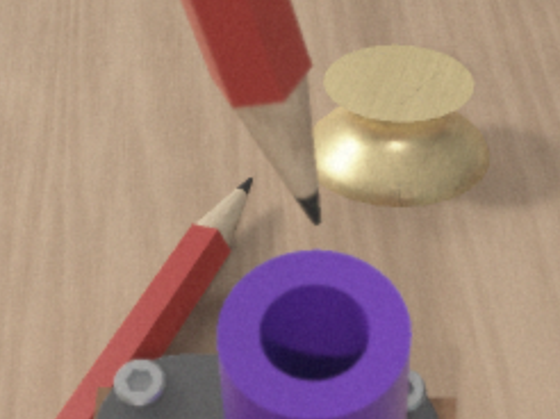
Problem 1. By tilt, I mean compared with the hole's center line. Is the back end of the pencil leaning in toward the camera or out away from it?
away
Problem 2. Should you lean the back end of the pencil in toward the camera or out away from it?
toward
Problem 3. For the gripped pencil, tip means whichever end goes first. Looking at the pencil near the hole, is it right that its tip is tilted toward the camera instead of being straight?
Yes
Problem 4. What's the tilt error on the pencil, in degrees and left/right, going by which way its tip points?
12° right
